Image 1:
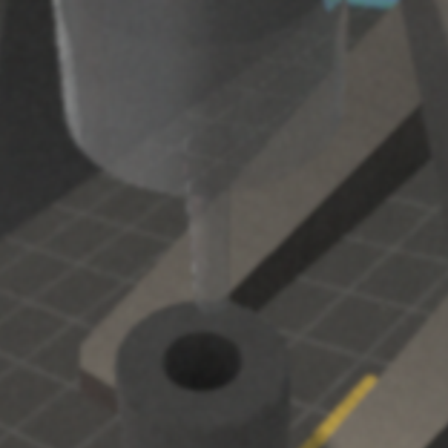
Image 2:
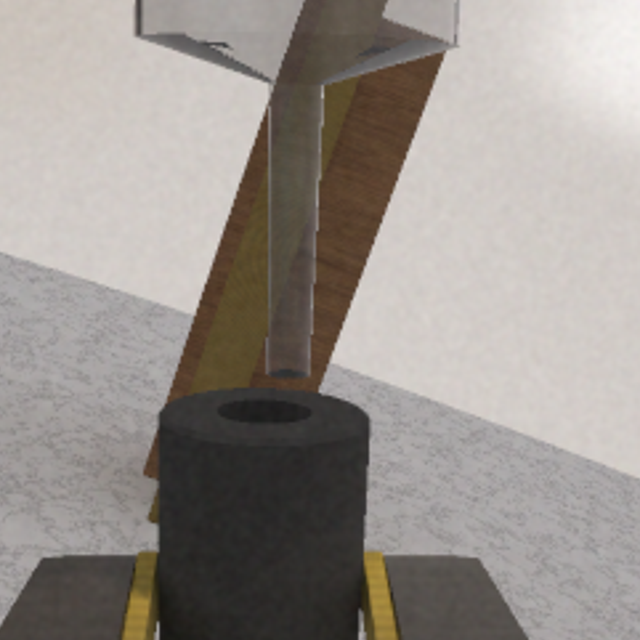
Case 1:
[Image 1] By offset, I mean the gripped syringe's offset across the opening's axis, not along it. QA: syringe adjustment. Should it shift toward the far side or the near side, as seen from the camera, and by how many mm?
Near side, 3.8 mm
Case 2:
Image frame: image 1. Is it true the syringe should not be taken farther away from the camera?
Yes
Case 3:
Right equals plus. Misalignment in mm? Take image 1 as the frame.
1.0 mm
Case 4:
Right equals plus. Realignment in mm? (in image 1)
-1.0 mm
